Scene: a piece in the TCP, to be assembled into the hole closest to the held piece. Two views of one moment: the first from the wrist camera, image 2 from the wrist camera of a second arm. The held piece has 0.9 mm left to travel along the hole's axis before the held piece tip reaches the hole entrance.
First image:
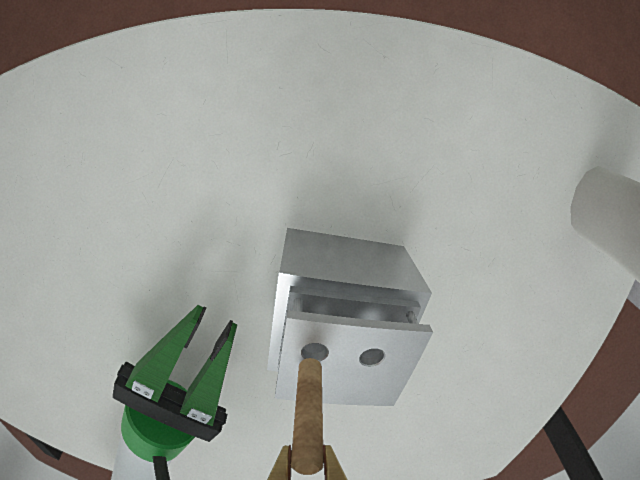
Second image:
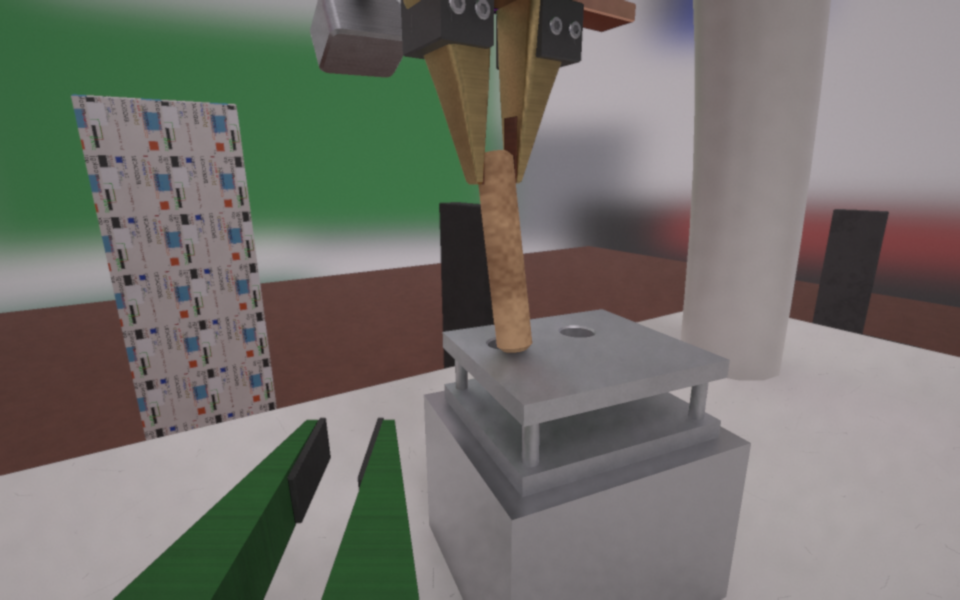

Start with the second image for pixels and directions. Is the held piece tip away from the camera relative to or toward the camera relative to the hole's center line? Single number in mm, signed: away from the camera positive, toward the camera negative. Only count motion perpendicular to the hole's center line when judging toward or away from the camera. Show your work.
The second image: tip at (515, 349), hole at (505, 342)
The first image: tip at (310, 365), hole at (314, 352)
Let g be the gap along the axis, d the offset away from the second image's camera, and s the offset to the right in the second image
s ≈ 3.3 mm
In the second image it looks -2.1 mm out along the axis: 0.94 g + 0.35 d = -2.1
In the first image it looks 6.7 mm out along the axis: 0.71 g - 0.55 d + 0.43 s = 6.7
Solving: g = 0.9 mm, d = -8.4 mm
Answer: -8.4

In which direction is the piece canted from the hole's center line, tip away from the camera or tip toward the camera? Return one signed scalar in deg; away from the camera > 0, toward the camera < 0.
-7

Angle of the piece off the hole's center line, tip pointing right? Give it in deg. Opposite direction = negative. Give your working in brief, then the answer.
Tip at (515, 349)
50 mm back along its center line: (499, 203)
If it were straight, that would be at (517, 202)
The difference has a component of 18.1 px left
At about 3.08 px/mm, that's 18.1 / 3.08 = 5.9 mm
Its tail end leans asin(5.9 / 50) = 7° that way, so its tip points right
Answer: 7

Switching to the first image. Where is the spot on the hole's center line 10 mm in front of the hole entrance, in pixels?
(315, 366)

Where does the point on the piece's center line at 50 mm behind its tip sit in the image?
(307, 437)

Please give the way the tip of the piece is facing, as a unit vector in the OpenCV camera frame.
[-0.01, -0.26, 0.97]

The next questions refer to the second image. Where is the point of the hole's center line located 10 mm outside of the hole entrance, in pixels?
(506, 316)

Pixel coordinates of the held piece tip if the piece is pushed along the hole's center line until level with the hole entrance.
(515, 351)

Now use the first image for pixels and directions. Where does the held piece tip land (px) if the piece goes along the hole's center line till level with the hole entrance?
(310, 364)

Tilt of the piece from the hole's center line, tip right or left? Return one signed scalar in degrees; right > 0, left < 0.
1
